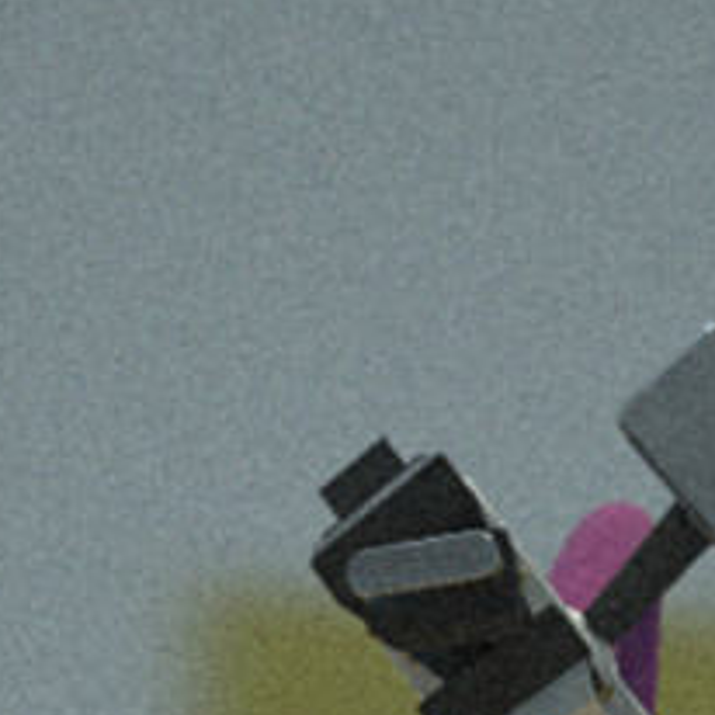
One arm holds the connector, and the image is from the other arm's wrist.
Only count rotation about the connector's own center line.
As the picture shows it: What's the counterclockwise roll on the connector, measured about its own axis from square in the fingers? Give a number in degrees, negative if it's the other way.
-29
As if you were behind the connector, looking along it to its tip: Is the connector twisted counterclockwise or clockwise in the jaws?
counterclockwise
